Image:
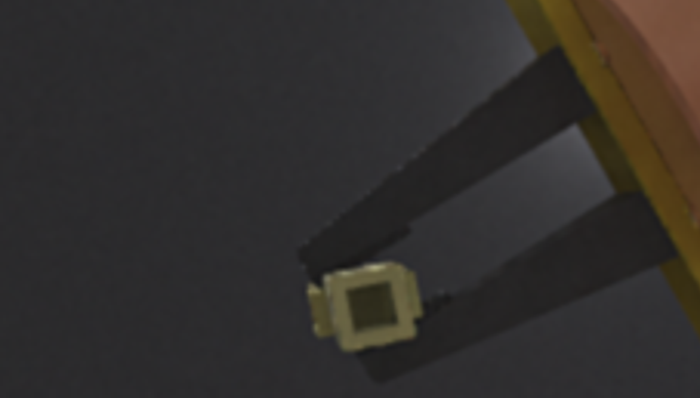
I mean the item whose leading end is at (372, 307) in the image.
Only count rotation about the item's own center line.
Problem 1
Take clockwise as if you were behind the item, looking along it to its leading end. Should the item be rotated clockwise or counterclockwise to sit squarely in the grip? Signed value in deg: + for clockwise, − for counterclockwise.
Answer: 19.4

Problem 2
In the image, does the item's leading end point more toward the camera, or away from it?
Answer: toward
